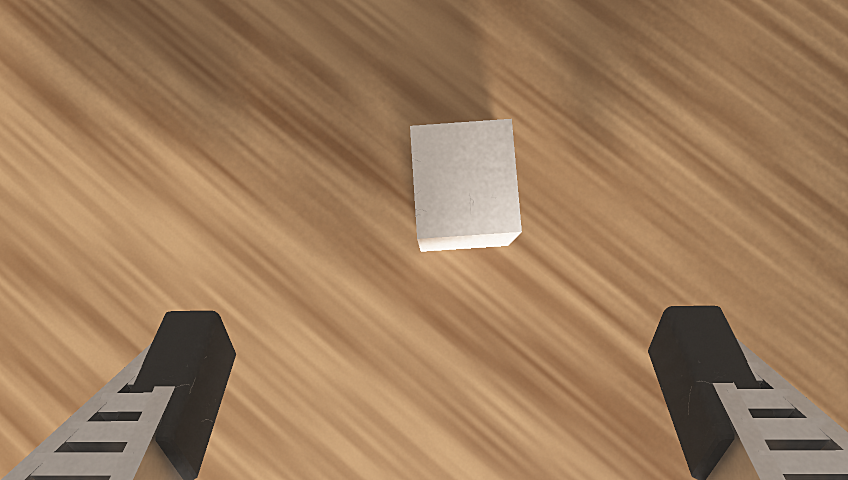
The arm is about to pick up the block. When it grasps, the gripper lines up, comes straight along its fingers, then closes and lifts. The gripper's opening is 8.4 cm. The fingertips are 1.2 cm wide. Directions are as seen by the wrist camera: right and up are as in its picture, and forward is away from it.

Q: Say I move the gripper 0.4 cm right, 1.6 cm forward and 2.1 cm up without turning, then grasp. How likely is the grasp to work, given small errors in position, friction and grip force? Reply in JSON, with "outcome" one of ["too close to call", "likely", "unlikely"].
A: {"outcome": "likely"}
